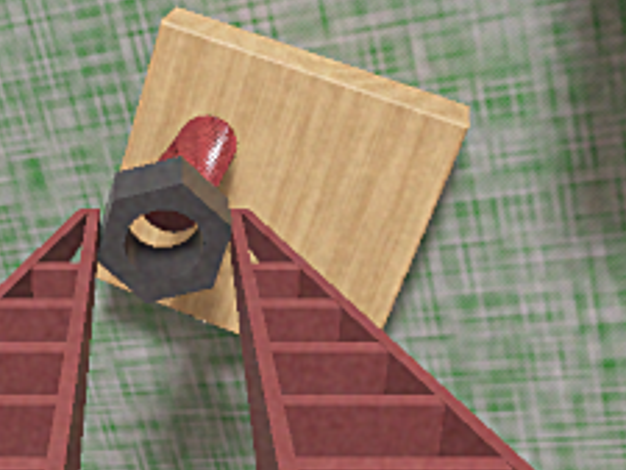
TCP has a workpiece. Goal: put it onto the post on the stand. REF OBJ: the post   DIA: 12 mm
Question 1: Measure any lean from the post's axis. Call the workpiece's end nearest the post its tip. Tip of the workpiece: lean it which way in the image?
Right

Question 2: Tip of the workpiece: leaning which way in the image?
Left
